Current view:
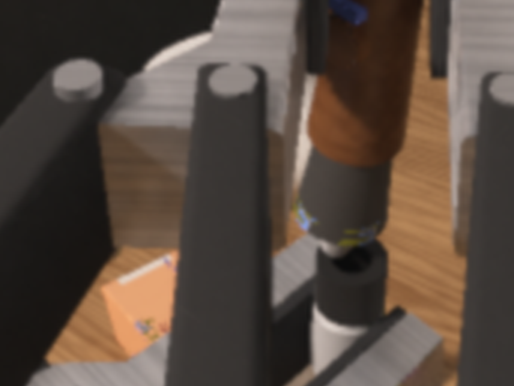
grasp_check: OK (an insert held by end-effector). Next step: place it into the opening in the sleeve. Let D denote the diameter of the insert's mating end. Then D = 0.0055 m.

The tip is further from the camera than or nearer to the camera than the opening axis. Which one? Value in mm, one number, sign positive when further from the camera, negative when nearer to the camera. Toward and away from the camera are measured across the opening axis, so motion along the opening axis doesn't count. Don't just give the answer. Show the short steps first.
Tip at [334, 248], opening at [352, 257]
Gap along the axis ≈ 1.4 mm
Pushed straight in, it lands at [334, 255]
Its miss has a component of 1.3 px further from the camera
Scale that way ≈ 5.05 px/mm
Offset = 1.3 / 5.05 = 0.3 mm
So: +0.3
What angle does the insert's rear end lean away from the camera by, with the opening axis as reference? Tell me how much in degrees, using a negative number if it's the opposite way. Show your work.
Tip at [334, 248]
30 mm back along its center line: [363, 88]
If it were straight, that would be at [342, 86]
The difference has a component of 0.2 px nearer to the camera
At about 4.67 px/mm, that's 0.2 / 4.67 = 0.0 mm
Its rear end leans asin(0.0 / 30) = 0° that way
So: 0
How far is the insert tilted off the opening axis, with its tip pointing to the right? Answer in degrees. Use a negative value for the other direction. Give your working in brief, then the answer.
Tip at [334, 248]
30 mm back along its center line: [363, 88]
If it were straight, that would be at [342, 86]
The difference has a component of 20.9 px to the right
At about 7.43 px/mm, that's 20.9 / 7.43 = 2.8 mm
Its rear end leans asin(2.8 / 30) = 5° that way, so its tip points to the left
So: -5
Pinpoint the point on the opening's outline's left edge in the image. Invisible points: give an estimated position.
[332, 256]
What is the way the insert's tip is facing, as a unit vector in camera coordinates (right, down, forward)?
[-0.15, 0.85, 0.51]
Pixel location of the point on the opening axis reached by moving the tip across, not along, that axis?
[352, 250]
